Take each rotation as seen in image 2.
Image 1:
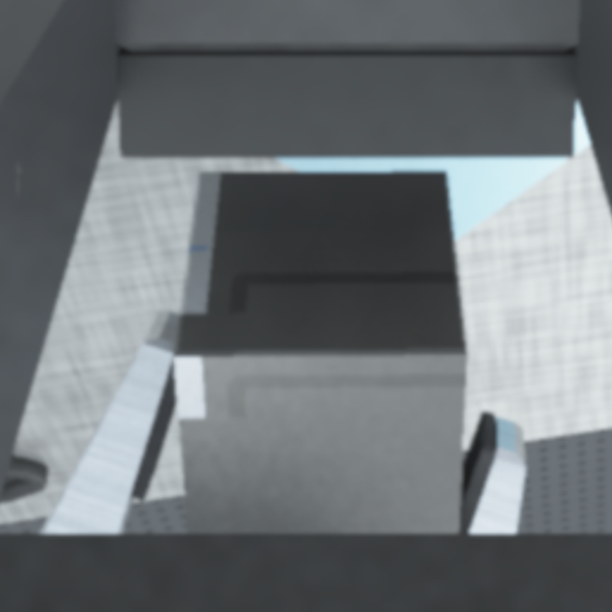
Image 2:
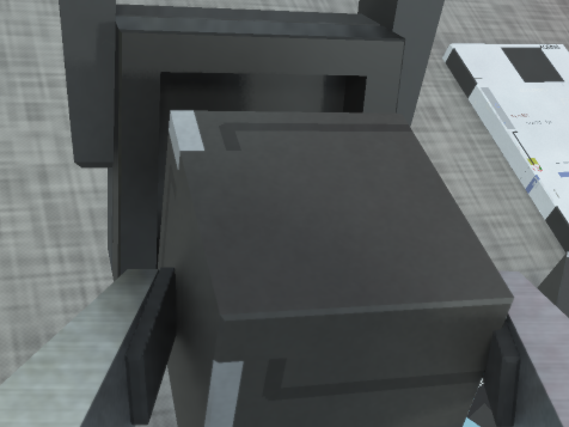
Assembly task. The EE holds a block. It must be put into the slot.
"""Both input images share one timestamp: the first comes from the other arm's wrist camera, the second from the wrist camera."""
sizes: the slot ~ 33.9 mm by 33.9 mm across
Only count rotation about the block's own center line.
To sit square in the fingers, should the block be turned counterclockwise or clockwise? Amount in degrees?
counterclockwise, 9.8°
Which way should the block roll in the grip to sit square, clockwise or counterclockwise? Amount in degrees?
counterclockwise, 9.8°
